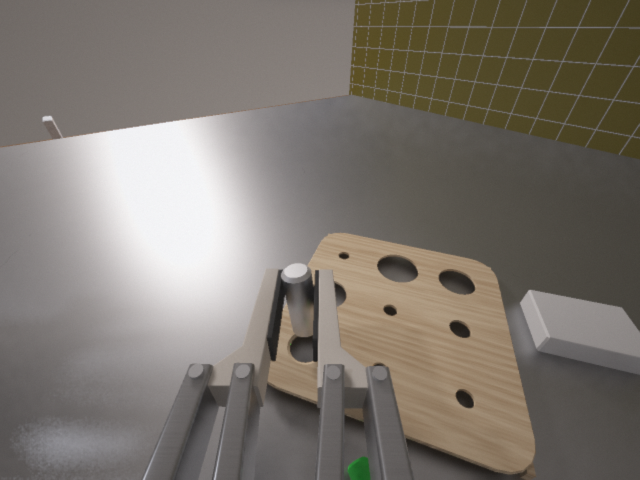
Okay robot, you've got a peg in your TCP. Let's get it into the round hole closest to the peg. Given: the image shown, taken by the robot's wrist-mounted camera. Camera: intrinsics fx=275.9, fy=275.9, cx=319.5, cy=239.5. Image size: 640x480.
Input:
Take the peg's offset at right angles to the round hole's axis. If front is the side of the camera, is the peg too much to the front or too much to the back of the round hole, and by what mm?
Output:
Too much to the back, 4.6 mm.
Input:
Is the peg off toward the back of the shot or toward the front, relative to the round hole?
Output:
Toward the back
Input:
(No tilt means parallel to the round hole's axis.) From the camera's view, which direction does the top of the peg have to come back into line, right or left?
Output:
Right
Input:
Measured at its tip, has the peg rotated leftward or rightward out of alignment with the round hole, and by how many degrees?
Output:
Rightward, 6°
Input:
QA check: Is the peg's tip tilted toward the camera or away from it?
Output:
The tip is tilted 7° toward the camera.
